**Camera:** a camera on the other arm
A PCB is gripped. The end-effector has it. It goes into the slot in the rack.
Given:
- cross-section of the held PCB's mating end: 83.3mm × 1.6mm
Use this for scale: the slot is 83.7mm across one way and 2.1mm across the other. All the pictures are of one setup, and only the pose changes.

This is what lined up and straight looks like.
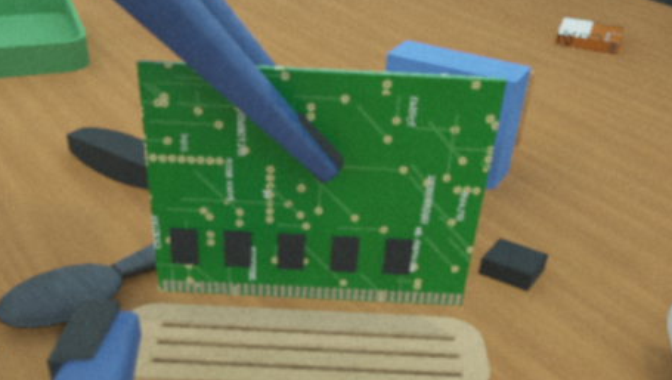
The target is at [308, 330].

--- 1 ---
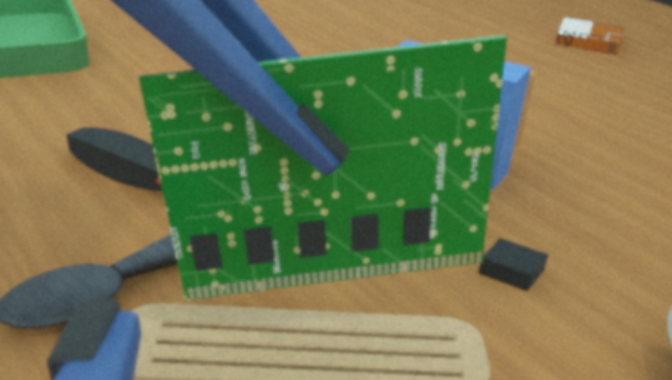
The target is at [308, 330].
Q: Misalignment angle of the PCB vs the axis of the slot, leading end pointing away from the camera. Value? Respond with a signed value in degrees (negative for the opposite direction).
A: 3
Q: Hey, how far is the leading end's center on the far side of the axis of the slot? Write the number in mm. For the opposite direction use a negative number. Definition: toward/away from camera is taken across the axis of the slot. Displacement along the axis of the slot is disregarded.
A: 4.7
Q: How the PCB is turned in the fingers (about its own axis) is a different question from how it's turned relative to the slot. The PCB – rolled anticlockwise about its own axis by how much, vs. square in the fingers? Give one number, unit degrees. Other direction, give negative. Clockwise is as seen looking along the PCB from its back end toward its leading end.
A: 23
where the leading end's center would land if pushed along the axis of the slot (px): [331, 321]

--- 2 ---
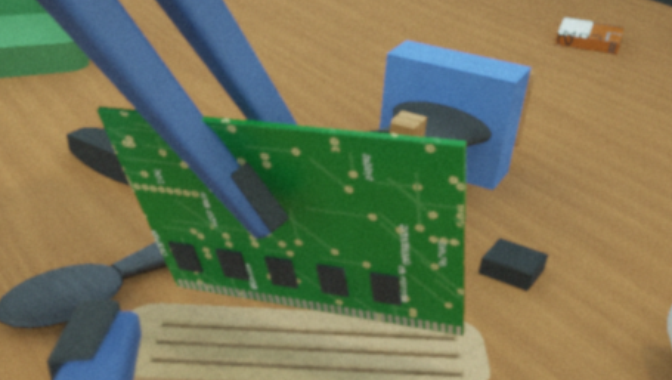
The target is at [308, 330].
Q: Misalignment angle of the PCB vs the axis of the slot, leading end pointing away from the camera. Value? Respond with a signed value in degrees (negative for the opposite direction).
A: 16
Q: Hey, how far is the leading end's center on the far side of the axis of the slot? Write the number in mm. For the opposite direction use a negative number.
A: -3.0
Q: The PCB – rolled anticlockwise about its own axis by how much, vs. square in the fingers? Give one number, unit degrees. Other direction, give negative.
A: 26
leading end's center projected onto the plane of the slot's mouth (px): [311, 337]

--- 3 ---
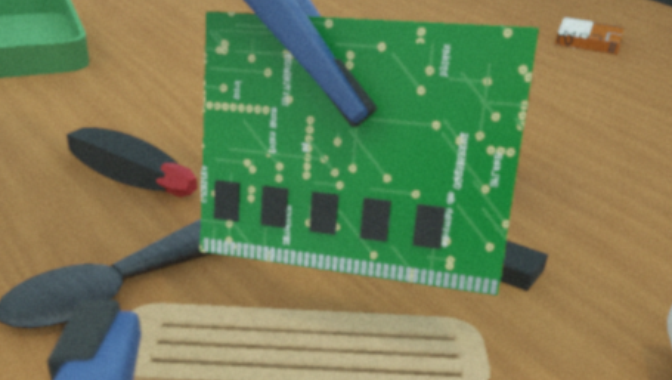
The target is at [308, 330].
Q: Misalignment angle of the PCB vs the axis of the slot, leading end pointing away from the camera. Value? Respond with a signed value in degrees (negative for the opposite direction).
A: -20
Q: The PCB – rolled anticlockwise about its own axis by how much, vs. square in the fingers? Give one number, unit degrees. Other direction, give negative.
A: 0
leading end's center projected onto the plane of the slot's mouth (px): [336, 331]

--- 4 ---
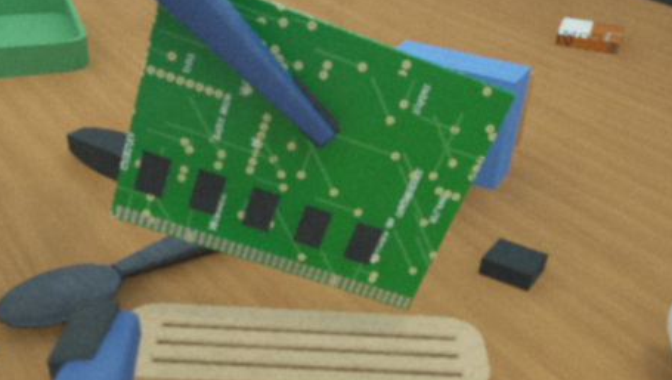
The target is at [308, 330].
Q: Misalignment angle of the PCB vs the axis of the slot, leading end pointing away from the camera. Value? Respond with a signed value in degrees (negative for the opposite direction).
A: -4
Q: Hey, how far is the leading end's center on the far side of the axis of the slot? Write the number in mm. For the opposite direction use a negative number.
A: 0.2
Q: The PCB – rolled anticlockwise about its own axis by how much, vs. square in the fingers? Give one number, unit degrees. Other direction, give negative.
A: 1
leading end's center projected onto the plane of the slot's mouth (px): [263, 328]

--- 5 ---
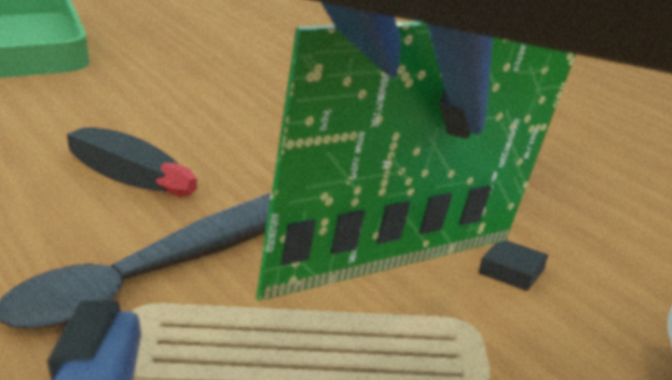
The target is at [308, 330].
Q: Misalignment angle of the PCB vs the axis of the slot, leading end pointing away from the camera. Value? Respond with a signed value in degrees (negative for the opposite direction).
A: -1
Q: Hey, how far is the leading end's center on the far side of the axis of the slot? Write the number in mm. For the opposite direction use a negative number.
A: -1.4
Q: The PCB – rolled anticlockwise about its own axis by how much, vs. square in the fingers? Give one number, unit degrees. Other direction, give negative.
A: -30
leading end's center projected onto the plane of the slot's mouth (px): [383, 340]

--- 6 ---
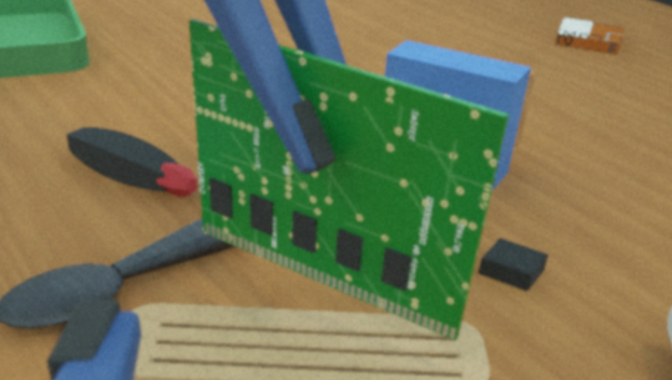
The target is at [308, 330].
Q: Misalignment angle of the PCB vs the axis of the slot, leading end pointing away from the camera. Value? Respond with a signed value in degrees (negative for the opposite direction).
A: 4
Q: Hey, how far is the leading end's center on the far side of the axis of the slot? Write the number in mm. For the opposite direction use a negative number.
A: 5.9
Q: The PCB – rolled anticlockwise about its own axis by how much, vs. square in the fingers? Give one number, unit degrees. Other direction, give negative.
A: 18
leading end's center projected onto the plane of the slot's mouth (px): [319, 318]

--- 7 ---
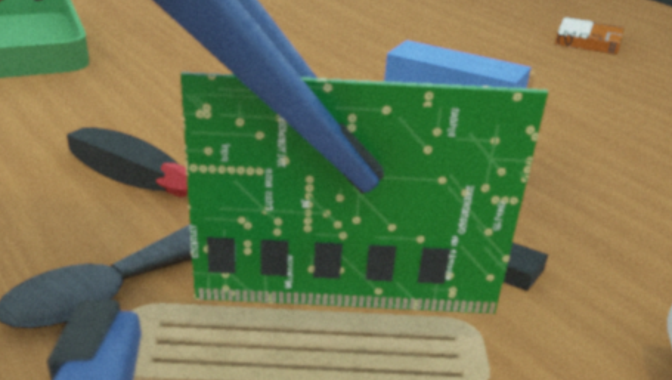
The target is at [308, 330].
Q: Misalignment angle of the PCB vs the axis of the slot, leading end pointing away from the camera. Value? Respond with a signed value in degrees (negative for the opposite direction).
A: 0
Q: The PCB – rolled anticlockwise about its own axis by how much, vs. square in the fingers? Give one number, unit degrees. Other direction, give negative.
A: 0
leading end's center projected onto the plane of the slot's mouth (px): [342, 332]
